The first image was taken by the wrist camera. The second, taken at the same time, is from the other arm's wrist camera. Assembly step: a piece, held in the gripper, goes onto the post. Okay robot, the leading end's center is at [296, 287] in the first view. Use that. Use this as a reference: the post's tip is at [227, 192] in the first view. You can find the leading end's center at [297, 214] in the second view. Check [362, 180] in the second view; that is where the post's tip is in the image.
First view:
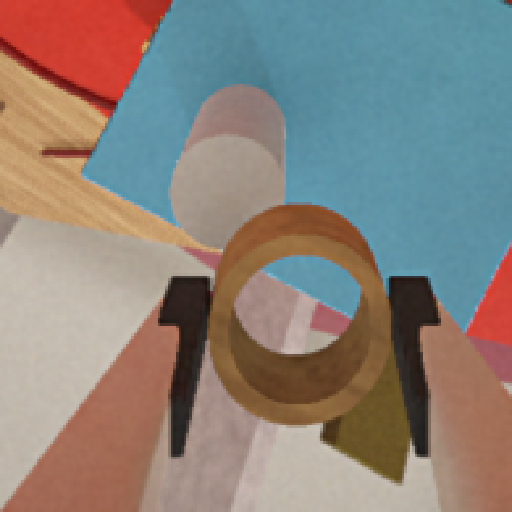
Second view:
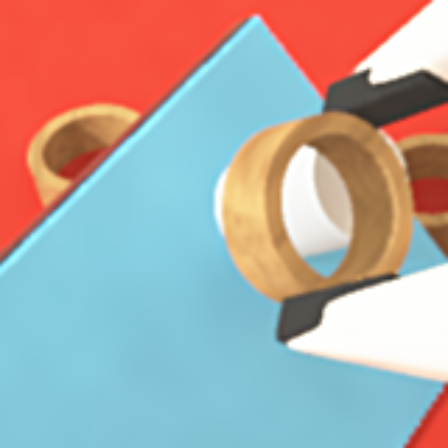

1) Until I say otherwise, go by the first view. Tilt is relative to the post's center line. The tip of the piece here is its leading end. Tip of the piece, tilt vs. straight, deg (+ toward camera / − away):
-2.7°
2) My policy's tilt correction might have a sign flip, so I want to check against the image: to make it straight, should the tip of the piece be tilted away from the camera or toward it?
The tip should be tilted toward the camera.
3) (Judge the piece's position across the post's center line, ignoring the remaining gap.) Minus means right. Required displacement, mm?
15 mm
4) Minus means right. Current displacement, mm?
-15 mm
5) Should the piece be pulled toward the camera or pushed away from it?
pulled
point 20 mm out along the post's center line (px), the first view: [215, 251]
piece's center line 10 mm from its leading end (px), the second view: [334, 208]
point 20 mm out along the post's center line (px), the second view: [435, 159]
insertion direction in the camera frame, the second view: [-0.67, 0.17, 0.72]
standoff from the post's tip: 5 mm
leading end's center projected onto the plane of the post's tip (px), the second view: [279, 219]
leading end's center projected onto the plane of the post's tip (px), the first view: [296, 270]
